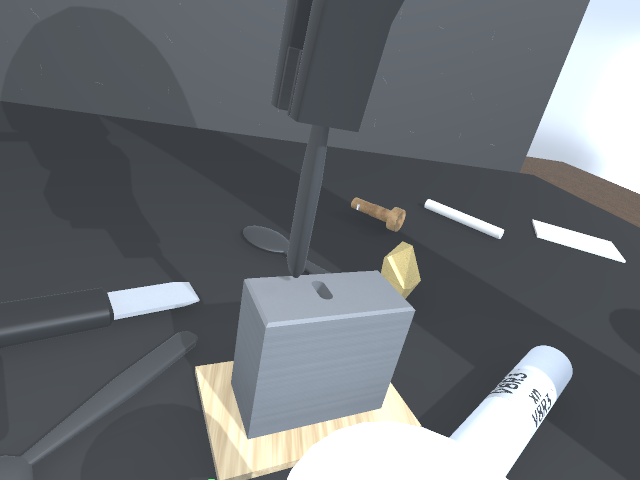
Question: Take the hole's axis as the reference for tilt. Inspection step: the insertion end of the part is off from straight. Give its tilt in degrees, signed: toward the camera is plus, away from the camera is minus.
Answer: -5°
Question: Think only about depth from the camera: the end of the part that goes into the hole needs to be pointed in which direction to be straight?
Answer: Toward the camera
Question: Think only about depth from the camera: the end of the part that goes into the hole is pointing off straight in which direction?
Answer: Away from the camera
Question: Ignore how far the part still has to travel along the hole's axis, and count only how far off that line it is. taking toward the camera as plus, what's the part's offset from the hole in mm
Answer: -2 mm
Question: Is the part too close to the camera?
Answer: No.
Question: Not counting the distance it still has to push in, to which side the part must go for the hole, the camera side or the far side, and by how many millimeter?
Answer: To the camera side, 2 mm.
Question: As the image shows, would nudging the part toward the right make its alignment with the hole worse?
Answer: No
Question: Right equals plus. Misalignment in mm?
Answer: -11 mm
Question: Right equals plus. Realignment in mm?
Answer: 11 mm
